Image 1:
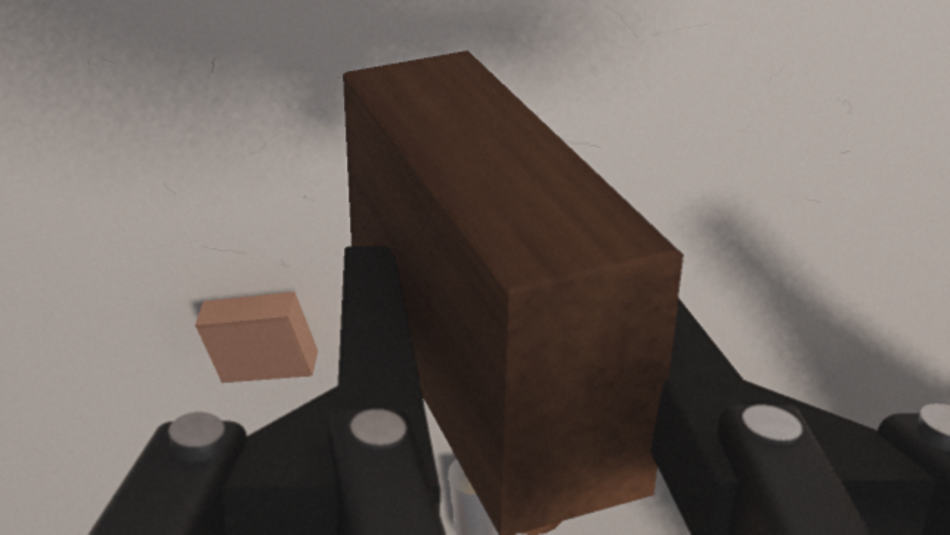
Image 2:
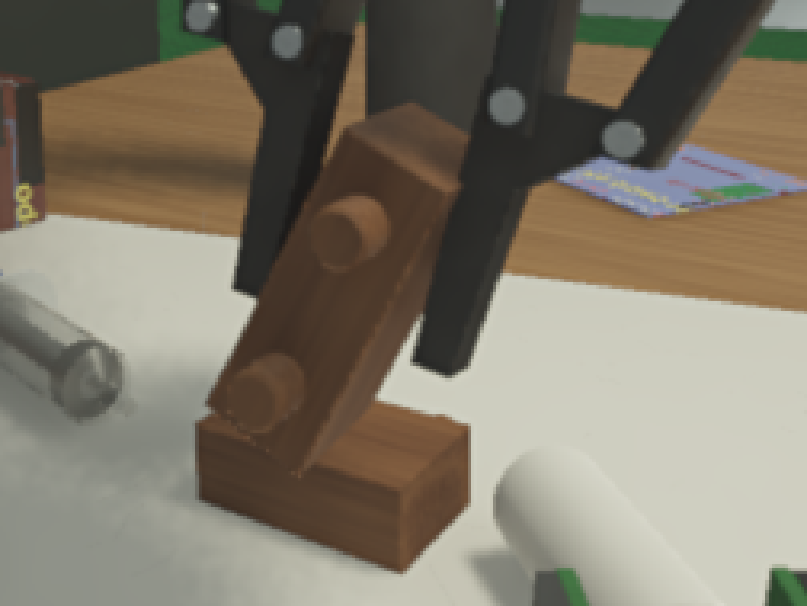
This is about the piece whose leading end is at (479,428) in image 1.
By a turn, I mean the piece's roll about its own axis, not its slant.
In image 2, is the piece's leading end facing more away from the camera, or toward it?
Toward
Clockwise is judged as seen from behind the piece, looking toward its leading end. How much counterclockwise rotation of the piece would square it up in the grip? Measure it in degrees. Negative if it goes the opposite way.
-15
